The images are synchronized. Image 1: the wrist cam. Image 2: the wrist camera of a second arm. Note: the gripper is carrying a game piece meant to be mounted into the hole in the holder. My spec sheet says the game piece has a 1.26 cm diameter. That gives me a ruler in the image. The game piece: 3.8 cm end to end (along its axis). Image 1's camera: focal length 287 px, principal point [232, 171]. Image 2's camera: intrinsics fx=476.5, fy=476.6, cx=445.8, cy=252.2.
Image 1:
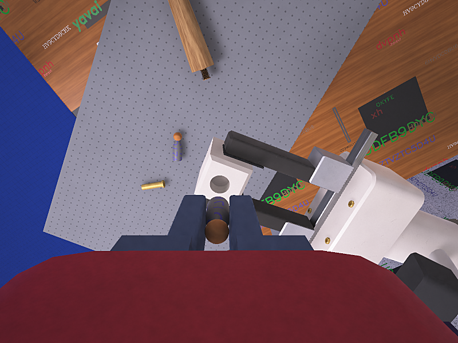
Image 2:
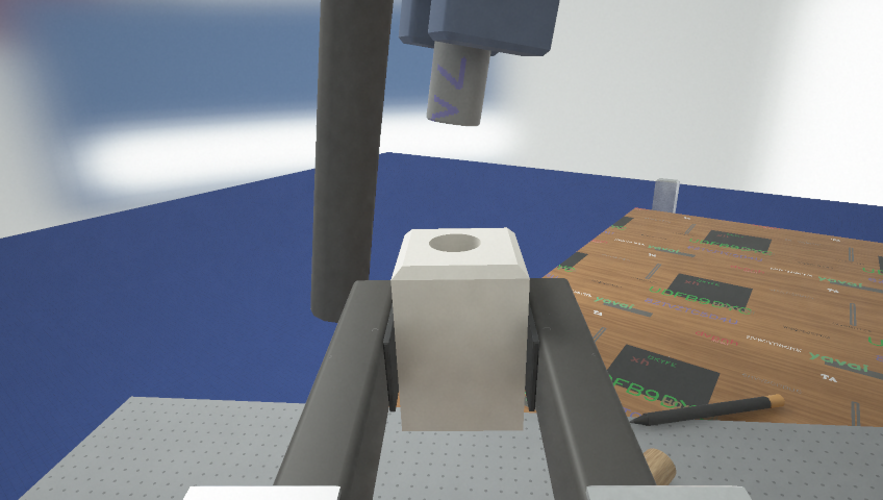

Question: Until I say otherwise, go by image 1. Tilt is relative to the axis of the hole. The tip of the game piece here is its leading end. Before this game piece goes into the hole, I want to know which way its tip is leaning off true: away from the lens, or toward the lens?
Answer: Away from the lens
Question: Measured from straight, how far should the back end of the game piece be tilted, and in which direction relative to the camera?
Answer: 9°, away from the camera
